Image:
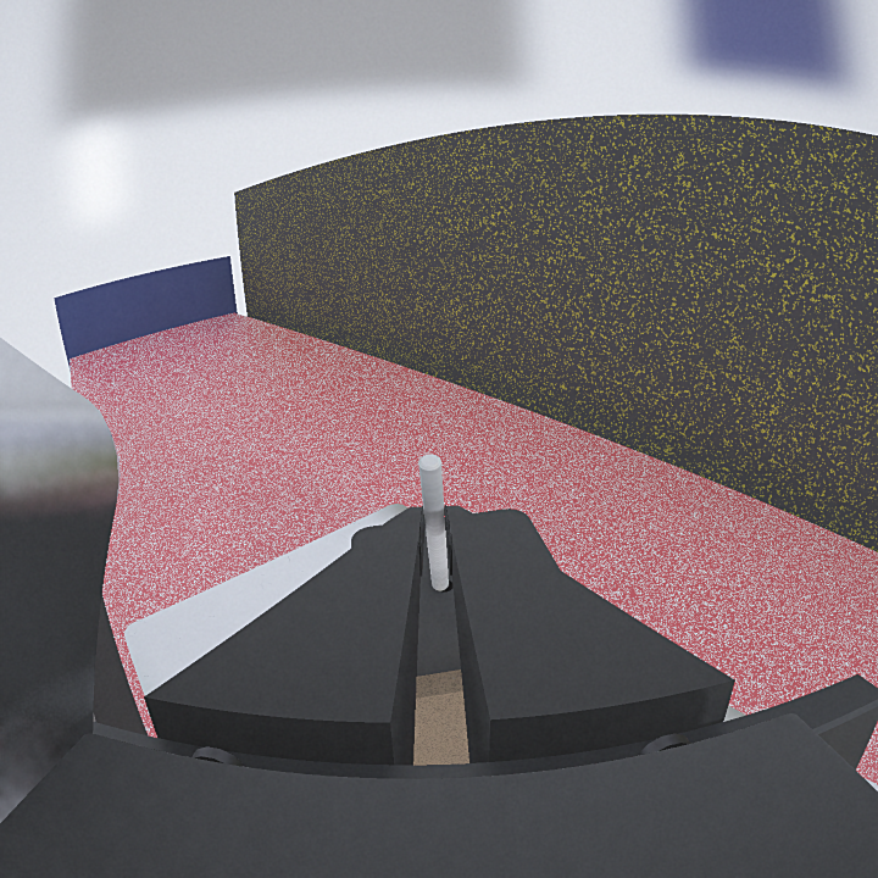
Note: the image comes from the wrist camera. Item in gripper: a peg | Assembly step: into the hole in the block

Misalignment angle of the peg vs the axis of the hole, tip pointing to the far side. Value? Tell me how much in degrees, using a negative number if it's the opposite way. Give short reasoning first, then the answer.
Tip at [440, 584]
50 mm back along its center line: [433, 502]
If it were straight, that would be at [437, 475]
The difference has a component of 22.7 px to the near side
At about 1.67 px/mm, that's 22.7 / 1.67 = 13.6 mm
Its top leans asin(13.6 / 50) = 16° that way, so its tip points to the far side
Answer: 16
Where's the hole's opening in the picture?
[444, 585]
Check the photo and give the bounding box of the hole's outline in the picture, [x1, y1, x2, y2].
[435, 579, 453, 592]
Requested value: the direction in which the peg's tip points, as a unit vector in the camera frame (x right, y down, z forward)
[0.06, 0.73, 0.68]
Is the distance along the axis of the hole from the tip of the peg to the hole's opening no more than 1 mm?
Yes
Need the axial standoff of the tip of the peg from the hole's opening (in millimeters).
0.8
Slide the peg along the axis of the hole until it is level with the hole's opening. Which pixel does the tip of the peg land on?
[440, 586]
